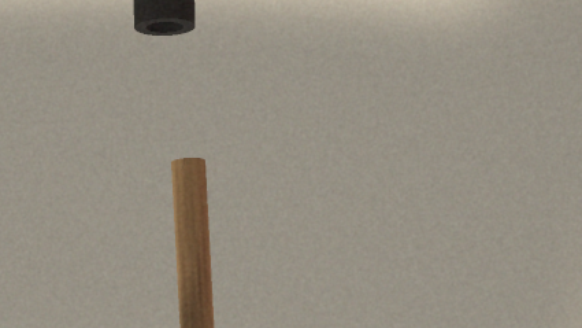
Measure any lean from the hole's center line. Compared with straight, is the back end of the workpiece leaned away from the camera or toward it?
Toward the camera
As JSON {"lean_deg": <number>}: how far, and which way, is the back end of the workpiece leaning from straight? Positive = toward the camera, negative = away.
{"lean_deg": 5}
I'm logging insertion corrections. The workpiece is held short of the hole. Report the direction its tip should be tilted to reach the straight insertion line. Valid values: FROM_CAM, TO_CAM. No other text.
TO_CAM
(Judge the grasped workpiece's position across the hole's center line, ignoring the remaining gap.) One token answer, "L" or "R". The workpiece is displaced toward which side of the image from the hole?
R
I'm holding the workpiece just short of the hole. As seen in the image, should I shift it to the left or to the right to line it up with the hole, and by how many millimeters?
To the left, 2.9 mm
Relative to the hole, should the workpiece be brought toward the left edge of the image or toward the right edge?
It should be brought toward the left edge.
